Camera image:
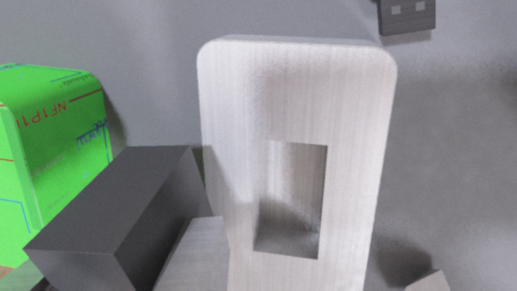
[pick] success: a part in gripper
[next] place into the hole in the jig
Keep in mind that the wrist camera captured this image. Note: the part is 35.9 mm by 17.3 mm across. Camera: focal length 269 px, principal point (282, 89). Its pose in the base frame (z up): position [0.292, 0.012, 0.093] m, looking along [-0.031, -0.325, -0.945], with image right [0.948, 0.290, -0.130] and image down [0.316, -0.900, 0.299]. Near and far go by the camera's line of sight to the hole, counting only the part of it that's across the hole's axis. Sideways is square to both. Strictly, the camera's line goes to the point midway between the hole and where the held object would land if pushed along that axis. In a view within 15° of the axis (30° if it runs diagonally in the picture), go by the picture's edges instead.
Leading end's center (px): (178, 198)
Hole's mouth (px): (286, 203)
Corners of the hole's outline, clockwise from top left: (251, 138), (328, 145), (317, 260), (252, 251)
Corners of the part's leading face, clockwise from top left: (126, 146), (190, 144), (222, 242), (170, 239)
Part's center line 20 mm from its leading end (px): (133, 274)
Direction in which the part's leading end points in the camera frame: [0.13, -0.44, 0.89]
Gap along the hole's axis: 0.0048 m
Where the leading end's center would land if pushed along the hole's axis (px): (186, 187)
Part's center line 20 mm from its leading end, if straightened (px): (130, 264)
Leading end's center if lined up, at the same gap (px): (284, 215)
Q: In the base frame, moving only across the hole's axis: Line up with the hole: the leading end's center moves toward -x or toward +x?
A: +x
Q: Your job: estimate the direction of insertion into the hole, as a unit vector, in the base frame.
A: [0.00, 0.00, -1.00]
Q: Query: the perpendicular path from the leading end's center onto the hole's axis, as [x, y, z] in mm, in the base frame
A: [28.8, 6.3, 0.0]
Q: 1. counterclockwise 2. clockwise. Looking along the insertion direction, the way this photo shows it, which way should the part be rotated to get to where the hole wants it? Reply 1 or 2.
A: 2
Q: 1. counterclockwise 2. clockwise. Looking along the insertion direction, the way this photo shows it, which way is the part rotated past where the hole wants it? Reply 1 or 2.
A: 1
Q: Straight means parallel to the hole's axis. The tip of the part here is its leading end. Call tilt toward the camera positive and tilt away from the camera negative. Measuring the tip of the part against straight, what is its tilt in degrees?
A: +8°
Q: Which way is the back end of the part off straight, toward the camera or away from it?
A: Away from the camera, by 8°.
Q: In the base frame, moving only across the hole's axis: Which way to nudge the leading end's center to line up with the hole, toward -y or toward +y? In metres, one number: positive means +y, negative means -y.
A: 0.0063
